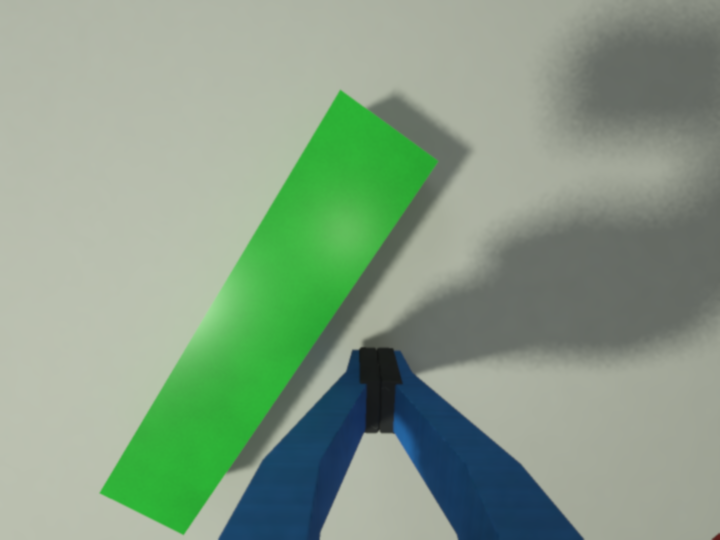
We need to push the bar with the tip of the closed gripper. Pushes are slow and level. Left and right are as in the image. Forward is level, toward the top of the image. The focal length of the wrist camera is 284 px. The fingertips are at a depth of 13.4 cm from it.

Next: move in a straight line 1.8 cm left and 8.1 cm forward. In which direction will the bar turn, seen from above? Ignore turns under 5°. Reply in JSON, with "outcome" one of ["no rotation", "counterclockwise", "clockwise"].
{"outcome": "counterclockwise"}
